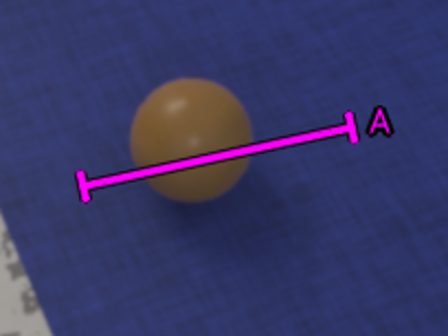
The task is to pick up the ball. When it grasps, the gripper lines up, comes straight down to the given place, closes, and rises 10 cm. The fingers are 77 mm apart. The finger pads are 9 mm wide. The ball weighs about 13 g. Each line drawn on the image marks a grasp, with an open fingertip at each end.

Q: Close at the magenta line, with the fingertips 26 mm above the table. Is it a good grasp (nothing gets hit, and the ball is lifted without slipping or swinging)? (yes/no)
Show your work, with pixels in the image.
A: Open fingertips: (83, 186) and (351, 127)
Way in: clear.
The fingers overlap it by 6 mm from their tips.
They meet a corner or a slope.
That's too steep for friction to hold.
Answer: no
